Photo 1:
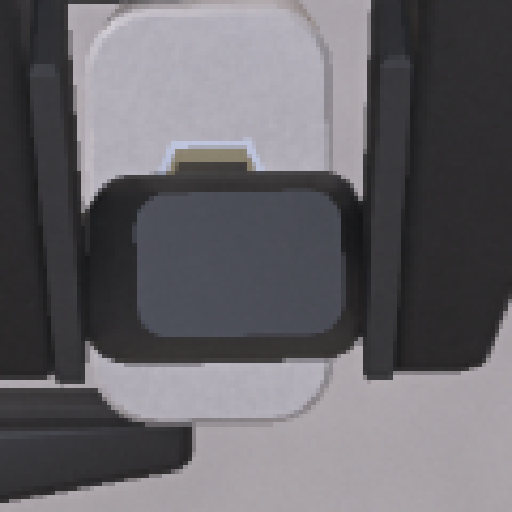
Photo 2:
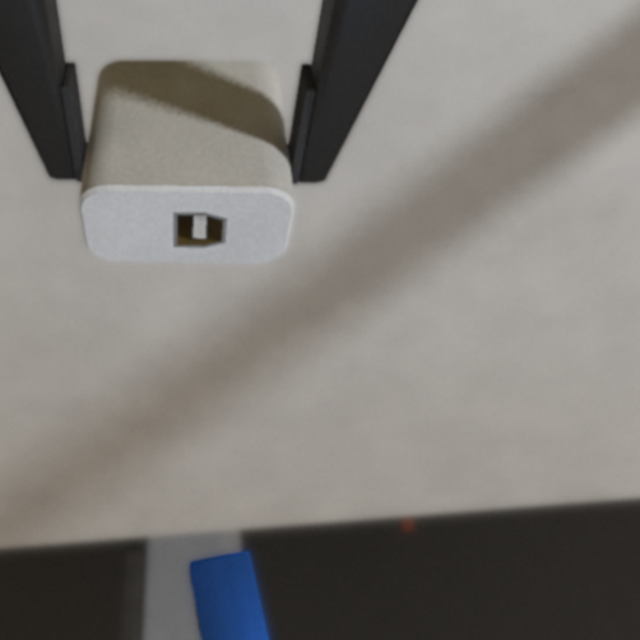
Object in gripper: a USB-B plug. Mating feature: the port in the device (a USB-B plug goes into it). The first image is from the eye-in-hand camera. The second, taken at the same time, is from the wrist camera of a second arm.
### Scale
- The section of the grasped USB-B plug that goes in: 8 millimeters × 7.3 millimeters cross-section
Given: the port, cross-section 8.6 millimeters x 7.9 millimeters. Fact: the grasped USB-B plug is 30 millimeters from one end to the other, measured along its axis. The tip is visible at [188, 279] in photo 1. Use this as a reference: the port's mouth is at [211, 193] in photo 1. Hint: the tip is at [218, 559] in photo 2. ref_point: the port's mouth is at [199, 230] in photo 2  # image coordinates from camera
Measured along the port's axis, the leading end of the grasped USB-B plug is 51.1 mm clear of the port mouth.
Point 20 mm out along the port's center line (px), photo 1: [210, 230]
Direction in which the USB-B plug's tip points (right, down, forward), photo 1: [-0.04, 0.00, 1.00]
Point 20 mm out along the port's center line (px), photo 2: [200, 334]
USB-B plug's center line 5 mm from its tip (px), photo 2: [227, 607]
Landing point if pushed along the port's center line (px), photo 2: [211, 226]
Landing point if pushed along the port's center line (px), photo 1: [196, 170]

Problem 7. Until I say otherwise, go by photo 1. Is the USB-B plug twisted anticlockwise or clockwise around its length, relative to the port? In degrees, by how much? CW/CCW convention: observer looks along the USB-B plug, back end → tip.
0°

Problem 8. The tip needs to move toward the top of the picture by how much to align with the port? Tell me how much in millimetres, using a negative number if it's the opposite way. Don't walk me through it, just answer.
-1.9

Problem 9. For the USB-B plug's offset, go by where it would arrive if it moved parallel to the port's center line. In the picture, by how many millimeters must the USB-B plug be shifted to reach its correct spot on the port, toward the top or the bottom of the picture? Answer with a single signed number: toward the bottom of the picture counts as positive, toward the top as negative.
+1.9 mm

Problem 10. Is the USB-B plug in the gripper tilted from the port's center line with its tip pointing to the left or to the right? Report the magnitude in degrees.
Left, 5°

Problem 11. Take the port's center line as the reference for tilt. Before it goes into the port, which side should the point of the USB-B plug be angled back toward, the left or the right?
It should be angled back toward the right.

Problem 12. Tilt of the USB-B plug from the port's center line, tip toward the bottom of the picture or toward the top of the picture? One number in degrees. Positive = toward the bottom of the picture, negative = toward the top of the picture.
12

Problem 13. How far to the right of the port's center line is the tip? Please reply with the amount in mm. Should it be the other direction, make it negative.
-1.3

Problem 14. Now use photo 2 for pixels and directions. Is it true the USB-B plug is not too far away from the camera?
Yes

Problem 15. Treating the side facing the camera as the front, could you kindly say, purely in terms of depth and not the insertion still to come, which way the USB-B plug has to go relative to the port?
Toward the back

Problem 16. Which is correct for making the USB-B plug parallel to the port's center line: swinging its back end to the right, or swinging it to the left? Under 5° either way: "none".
Left

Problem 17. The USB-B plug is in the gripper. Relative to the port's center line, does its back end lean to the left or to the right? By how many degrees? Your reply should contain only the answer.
Right, 12°
